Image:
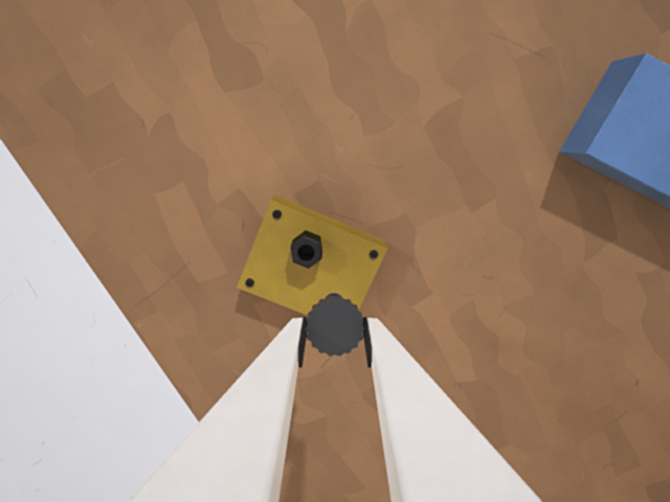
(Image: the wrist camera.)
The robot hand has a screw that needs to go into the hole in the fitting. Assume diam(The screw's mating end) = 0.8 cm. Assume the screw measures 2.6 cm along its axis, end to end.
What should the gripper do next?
Move the screw 14 mm left and 4 mm toward the camera. Then push it straight in.

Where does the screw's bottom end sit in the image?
x=334, y=302

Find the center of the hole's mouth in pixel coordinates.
x=306, y=252

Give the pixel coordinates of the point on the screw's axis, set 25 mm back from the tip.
x=335, y=328

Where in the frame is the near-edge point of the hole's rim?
x=307, y=244

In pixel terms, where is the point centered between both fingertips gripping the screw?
x=335, y=325

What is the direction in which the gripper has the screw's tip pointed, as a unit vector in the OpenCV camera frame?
[-0.02, -0.23, 0.97]

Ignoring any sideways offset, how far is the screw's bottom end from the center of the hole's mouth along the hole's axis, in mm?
52 mm

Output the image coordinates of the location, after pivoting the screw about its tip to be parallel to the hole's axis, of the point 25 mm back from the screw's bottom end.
x=333, y=330

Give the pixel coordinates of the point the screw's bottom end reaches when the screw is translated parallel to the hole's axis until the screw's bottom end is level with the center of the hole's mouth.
x=334, y=263

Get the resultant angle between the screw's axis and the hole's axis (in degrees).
2°
